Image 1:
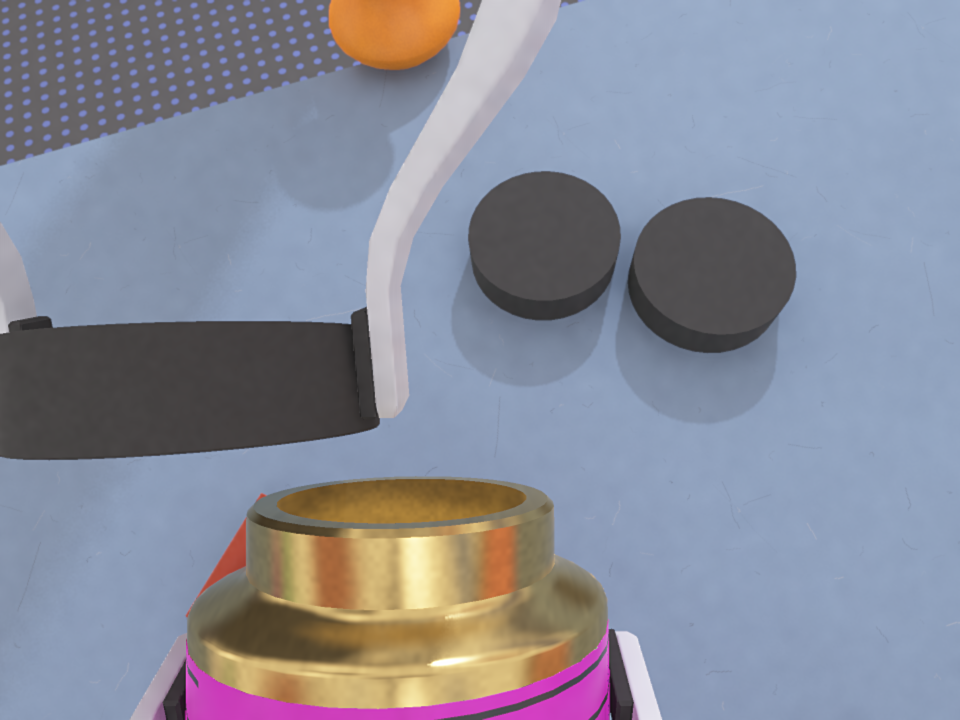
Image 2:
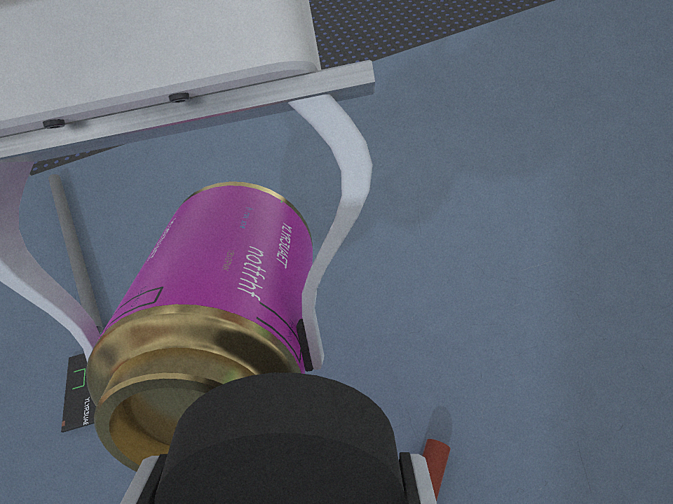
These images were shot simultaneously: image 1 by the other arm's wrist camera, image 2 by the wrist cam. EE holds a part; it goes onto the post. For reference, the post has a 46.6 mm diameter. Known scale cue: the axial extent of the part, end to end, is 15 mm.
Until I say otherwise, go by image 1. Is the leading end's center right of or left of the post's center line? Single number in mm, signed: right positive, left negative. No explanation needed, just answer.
-29

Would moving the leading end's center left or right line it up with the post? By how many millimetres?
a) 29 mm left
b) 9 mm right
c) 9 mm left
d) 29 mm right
d

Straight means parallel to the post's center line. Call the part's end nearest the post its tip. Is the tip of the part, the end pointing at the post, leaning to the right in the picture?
Yes

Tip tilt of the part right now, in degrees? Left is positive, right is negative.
-2.4°
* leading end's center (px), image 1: (207, 435)
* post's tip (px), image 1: (404, 497)
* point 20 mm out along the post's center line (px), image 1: (403, 369)
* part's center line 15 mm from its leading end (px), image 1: (202, 337)
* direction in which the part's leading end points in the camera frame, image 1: [0.05, 1.00, -0.01]
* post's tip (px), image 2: (183, 437)
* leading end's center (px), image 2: (285, 450)
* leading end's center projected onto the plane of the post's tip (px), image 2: (288, 415)
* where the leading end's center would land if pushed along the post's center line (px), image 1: (206, 501)

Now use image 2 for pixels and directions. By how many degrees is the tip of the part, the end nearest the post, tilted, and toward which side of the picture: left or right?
1.8° to the left
